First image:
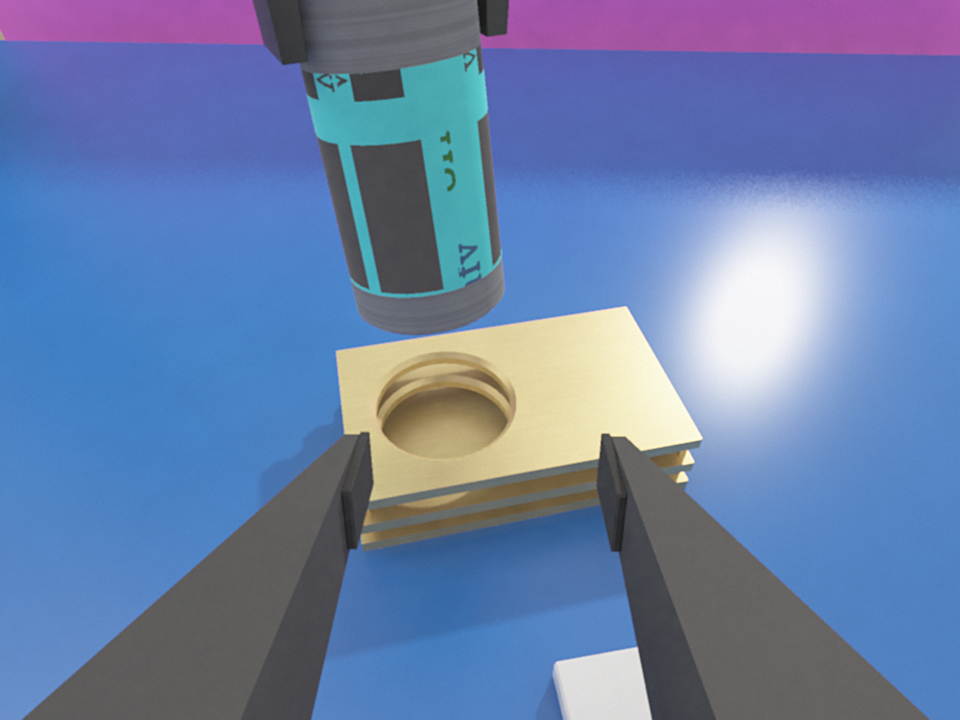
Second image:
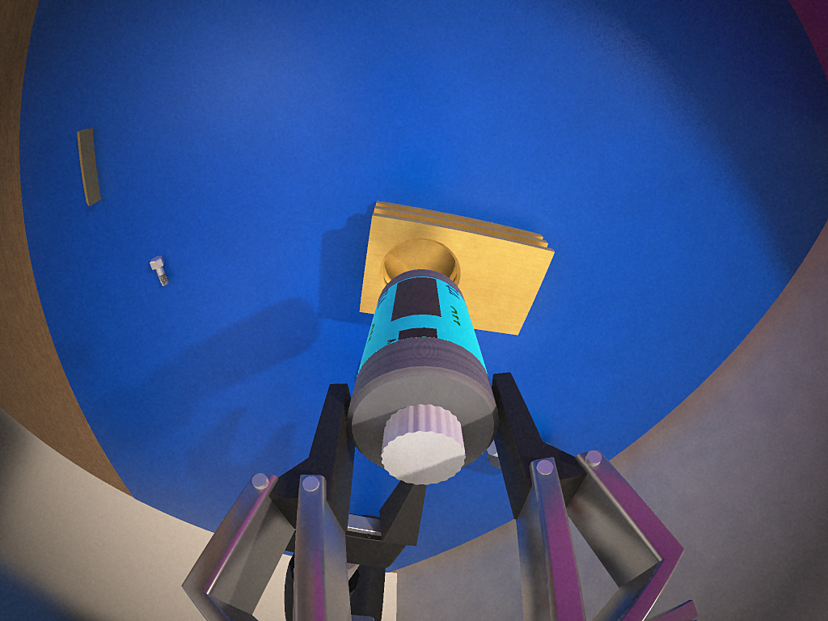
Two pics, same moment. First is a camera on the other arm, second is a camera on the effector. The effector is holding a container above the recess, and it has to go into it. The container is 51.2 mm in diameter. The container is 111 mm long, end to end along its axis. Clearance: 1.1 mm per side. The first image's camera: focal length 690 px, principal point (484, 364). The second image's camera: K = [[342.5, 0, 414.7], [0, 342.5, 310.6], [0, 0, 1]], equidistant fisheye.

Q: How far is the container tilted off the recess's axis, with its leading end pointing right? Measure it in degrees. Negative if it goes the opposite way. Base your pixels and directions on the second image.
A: 0
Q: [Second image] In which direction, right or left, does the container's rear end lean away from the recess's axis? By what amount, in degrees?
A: 0°
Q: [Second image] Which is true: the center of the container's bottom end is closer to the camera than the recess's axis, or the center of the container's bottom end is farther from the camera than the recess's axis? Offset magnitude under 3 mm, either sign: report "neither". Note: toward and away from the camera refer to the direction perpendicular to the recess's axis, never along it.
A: Closer
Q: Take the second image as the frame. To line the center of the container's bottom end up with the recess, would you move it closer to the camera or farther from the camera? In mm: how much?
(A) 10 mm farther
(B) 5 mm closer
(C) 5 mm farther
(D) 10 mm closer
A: C
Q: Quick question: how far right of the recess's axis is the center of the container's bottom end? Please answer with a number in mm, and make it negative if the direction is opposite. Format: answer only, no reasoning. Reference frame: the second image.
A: 0
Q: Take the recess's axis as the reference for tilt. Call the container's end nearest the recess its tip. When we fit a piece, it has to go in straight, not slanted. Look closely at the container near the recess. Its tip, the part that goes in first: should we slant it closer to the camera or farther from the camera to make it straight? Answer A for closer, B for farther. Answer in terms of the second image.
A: A
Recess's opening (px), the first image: (443, 401)
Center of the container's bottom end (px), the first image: (431, 299)
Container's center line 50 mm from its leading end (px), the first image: (408, 156)
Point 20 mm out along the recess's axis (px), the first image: (441, 365)
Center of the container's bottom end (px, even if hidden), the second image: (421, 310)
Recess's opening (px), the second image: (420, 275)
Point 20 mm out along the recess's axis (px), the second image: (420, 290)
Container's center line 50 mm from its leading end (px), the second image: (422, 355)
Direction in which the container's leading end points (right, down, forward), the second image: [0.01, -0.41, 0.91]
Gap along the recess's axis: 48 mm
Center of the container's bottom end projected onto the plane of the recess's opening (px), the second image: (419, 269)
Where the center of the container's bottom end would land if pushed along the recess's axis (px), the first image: (438, 393)
